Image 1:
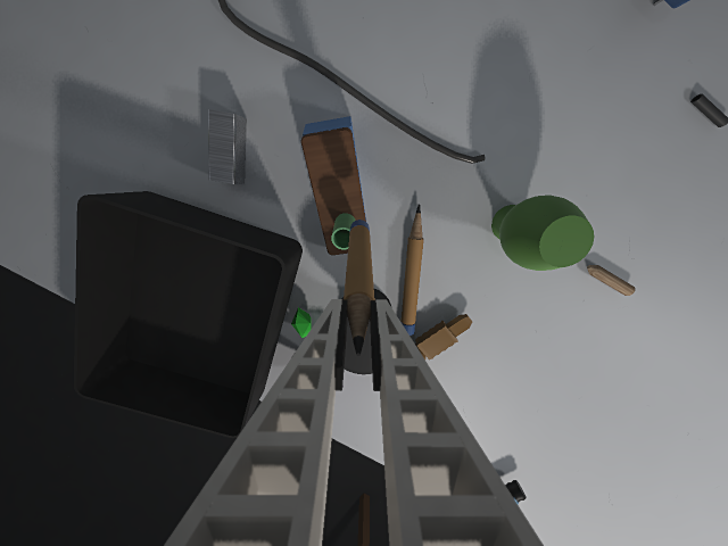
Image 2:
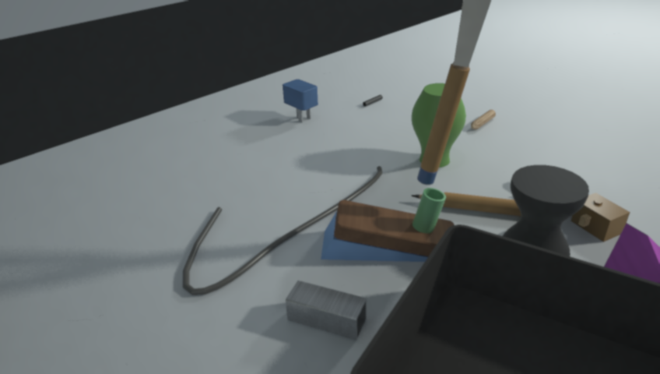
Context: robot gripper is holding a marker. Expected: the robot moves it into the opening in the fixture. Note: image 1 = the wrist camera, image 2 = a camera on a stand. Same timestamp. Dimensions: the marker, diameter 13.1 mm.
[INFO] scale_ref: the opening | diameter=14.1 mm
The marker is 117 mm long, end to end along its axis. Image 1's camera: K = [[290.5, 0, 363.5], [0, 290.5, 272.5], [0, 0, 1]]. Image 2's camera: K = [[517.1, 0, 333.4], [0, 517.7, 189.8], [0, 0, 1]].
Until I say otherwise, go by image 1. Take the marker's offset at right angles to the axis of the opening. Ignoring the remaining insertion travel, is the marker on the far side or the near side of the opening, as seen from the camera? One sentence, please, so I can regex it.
It is on the near side.
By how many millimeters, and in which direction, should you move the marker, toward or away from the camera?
9.5 mm away from the camera
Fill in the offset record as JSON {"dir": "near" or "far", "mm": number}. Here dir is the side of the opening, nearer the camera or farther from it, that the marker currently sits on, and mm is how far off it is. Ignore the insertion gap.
{"dir": "near", "mm": 9.5}
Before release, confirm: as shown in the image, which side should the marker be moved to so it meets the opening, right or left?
Left
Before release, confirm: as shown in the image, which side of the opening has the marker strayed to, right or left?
Right
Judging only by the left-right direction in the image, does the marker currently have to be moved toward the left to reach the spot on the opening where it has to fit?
Yes
